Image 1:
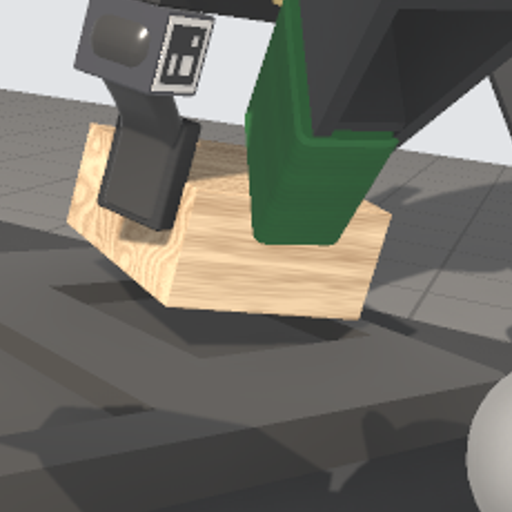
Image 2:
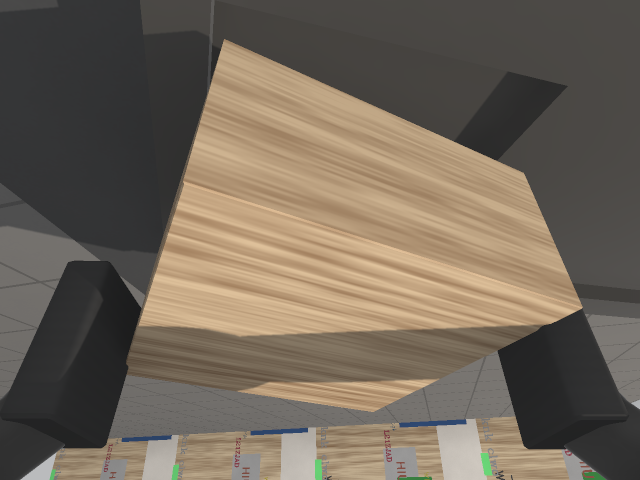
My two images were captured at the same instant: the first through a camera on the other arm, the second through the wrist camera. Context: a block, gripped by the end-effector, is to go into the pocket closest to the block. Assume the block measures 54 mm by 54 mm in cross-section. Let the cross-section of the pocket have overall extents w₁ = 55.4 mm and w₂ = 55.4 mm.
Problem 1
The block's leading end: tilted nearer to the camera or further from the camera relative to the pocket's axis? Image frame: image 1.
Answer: Further
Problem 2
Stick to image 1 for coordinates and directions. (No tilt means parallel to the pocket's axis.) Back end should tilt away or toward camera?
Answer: away
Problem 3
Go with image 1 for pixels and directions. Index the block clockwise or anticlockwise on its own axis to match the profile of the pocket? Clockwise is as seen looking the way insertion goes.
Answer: Anticlockwise
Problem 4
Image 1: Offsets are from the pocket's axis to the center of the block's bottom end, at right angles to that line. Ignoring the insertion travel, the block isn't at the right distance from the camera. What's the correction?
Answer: Bring it closer to the camera.
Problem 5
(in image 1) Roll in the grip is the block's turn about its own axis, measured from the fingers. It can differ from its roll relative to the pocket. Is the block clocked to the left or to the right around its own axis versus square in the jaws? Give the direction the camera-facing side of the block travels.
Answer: Left
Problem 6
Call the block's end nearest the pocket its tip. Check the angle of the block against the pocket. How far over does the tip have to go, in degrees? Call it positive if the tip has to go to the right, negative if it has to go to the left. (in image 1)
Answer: +8°
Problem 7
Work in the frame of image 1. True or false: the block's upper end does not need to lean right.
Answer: true
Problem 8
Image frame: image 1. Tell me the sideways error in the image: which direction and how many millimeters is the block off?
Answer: Left, 1.5 mm
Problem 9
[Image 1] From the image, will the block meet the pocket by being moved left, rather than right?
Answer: No
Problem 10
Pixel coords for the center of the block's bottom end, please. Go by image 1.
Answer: (206, 269)
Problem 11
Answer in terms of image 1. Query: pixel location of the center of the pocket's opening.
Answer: (206, 310)
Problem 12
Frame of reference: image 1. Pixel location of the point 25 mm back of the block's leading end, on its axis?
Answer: (232, 174)
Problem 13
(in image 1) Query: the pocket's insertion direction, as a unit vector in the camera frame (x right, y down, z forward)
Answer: [-0.11, 0.98, 0.16]
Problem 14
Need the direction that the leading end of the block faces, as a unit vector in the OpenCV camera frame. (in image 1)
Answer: [-0.23, 0.95, 0.23]
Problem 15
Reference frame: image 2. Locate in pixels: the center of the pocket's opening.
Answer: (348, 169)
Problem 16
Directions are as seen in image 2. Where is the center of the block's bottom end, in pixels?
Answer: (319, 218)
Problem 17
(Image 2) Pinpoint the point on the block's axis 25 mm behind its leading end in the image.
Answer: (318, 334)
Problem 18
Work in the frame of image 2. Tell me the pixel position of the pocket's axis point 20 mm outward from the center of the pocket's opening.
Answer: (354, 258)
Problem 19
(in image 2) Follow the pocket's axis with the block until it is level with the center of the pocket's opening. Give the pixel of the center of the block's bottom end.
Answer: (318, 185)
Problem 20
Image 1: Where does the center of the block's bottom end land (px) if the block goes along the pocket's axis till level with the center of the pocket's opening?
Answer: (201, 301)
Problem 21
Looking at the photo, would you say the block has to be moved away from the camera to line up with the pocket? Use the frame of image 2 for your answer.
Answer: No
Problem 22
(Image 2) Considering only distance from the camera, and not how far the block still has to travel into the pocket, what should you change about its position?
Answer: Move it closer to the camera
